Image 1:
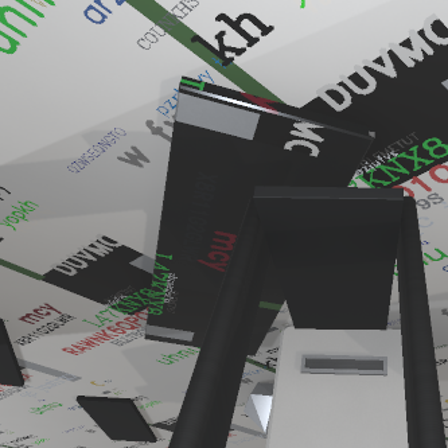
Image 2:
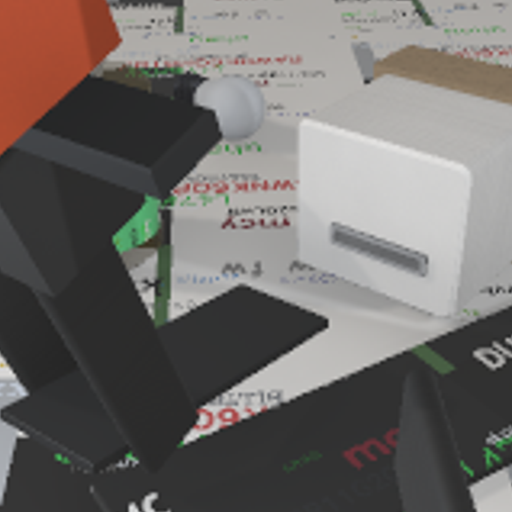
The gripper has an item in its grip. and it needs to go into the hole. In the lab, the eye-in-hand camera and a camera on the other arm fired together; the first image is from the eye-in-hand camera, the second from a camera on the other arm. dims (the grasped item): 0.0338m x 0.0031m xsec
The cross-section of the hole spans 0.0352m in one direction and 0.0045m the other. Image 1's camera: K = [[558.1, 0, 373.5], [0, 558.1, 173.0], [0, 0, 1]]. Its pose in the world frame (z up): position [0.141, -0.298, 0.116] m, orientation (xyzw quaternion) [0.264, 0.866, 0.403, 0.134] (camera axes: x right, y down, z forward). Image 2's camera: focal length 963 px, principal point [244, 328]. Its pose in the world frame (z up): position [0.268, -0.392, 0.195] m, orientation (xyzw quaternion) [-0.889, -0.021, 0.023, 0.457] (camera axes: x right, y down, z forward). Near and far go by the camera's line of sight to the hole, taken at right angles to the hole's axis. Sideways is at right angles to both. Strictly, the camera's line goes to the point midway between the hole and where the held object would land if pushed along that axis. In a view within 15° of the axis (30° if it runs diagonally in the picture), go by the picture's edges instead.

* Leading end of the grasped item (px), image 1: [340, 325]
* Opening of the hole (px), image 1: [344, 364]
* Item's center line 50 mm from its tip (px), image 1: [336, 272]
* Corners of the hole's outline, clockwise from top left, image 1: [305, 358], [383, 360], [383, 370], [304, 368]
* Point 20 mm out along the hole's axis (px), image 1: [343, 346]
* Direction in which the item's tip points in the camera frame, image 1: [-0.02, 0.54, 0.84]
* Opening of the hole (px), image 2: [375, 250]
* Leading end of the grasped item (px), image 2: [284, 304]
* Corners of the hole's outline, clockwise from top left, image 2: [334, 229], [420, 260], [419, 271], [333, 240]
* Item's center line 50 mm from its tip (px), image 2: [174, 367]
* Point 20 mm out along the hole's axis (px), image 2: [343, 274]
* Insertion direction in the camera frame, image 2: [0.63, -0.46, 0.62]
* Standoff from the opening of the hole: 0.0528 m
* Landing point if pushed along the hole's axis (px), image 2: [376, 235]
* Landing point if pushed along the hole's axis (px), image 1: [343, 376]

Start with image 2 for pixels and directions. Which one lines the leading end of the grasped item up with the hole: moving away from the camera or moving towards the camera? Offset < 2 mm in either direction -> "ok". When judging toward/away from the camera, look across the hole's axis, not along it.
Away

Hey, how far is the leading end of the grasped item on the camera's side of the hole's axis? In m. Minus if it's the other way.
0.0043

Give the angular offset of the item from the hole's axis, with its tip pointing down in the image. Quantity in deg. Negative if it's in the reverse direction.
5

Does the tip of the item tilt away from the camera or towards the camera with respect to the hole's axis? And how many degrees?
Away, 5 degrees

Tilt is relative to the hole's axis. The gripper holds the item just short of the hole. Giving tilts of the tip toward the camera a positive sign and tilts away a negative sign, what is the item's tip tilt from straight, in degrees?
-5°

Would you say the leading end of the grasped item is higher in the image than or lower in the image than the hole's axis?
Higher

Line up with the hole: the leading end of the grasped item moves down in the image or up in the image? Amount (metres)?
Down, 0.0037 m

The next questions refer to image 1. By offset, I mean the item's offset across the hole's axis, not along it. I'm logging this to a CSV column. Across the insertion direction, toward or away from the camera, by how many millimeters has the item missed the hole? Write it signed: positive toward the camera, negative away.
5.6

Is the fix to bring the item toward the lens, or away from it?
Away from the lens, 5.6 mm.
